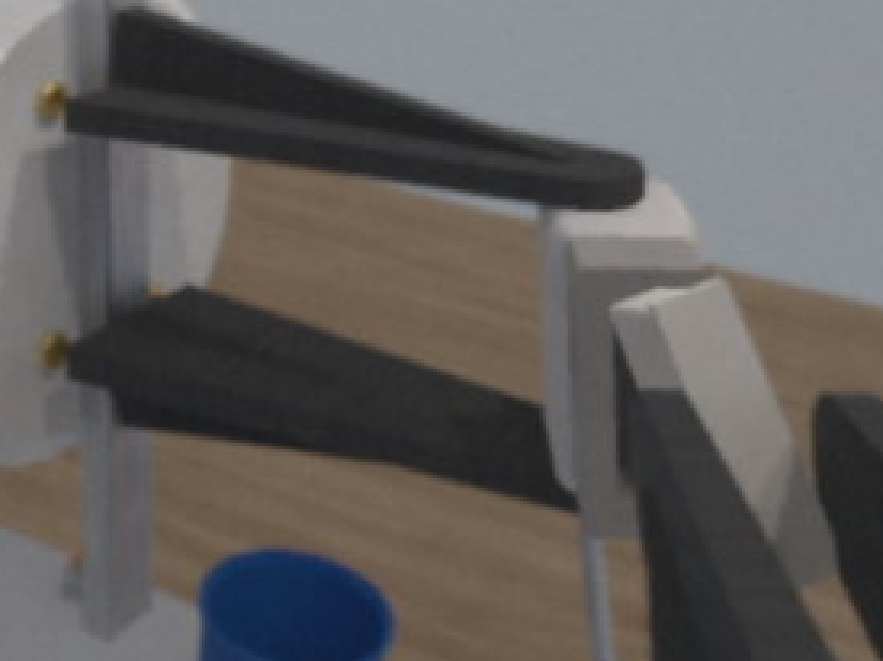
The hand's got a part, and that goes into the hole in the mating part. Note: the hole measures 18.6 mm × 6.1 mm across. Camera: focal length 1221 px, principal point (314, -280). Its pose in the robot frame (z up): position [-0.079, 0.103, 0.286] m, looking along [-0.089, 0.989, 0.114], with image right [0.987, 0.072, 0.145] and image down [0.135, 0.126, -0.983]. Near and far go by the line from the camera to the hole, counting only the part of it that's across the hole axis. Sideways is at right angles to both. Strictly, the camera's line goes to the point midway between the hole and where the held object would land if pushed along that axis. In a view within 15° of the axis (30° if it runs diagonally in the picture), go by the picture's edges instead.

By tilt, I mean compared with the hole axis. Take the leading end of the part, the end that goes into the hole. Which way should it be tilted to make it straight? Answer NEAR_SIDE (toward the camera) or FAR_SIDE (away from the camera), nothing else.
NEAR_SIDE
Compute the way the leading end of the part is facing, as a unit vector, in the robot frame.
[-0.02, 0.96, -0.29]
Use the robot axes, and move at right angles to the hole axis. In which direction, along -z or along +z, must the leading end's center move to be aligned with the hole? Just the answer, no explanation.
-z
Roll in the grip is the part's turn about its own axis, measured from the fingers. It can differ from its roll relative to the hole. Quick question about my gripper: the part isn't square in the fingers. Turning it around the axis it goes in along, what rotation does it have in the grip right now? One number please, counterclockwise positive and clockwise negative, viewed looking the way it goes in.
19°
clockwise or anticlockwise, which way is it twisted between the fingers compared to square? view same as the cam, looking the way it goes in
anticlockwise
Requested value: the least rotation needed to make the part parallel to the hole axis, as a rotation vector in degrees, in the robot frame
[21, 0, -1]
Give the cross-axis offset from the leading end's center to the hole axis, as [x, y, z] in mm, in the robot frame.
[0.1, 0.3, -5.2]
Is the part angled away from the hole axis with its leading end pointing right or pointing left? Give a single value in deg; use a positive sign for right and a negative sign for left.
-11
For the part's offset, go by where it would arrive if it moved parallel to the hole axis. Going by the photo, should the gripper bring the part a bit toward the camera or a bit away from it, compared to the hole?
A bit away from the camera, 4.5 mm.
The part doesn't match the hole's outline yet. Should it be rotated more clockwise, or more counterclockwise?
It should be rotated more clockwise.
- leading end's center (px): (677, 405)
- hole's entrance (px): (647, 403)
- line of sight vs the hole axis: 27°
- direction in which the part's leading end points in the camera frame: [0.01, 0.41, 0.91]
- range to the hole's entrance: 13.8 cm
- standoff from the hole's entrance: 11.0 mm
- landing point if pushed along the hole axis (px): (652, 348)
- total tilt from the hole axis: 21°
